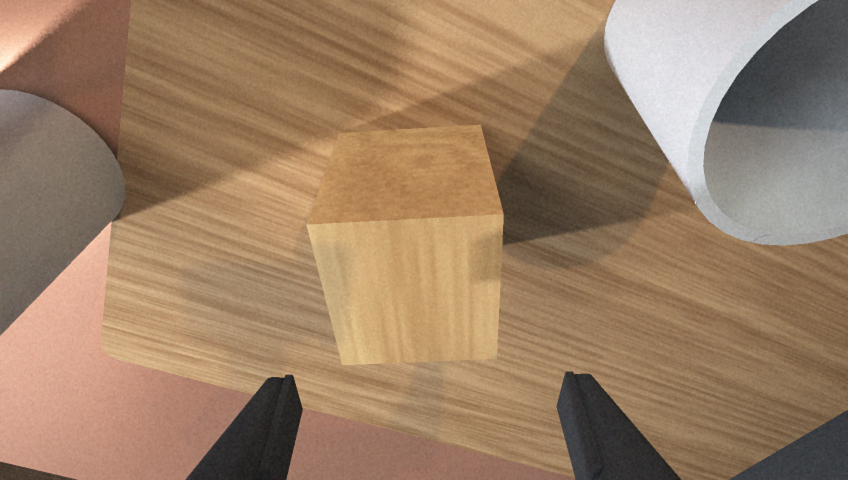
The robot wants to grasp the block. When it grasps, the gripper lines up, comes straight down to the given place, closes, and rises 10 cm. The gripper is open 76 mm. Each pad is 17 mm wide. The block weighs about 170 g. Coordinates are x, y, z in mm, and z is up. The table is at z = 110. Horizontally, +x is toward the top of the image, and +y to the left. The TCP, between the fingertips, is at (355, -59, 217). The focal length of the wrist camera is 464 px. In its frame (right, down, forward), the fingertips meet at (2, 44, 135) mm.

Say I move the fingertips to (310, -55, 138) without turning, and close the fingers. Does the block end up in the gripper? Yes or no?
No
